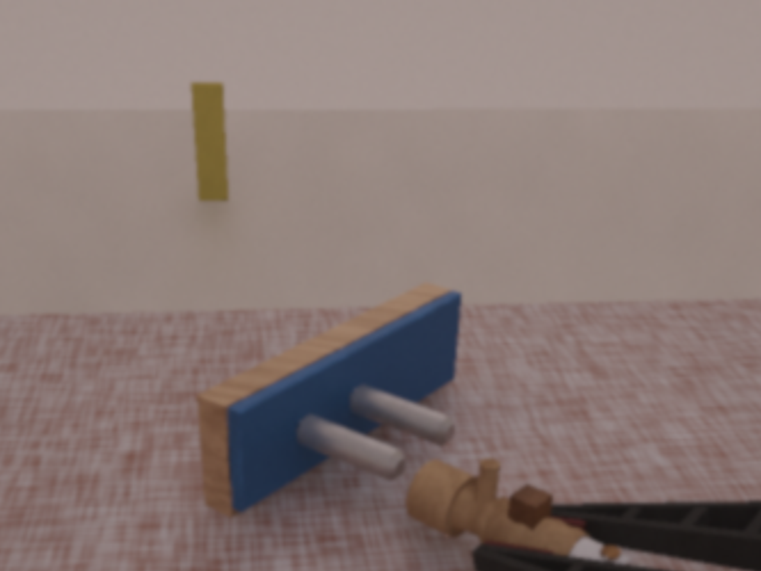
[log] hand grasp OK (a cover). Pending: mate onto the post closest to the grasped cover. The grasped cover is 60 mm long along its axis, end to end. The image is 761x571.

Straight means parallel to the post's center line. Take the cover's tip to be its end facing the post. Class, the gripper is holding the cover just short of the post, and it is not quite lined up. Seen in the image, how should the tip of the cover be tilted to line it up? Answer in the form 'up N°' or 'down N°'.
down 1.9°
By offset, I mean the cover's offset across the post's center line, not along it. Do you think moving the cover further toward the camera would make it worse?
No
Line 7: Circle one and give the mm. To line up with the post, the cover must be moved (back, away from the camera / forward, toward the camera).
Forward, toward the camera, 4.0 mm
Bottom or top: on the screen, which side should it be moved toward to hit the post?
top
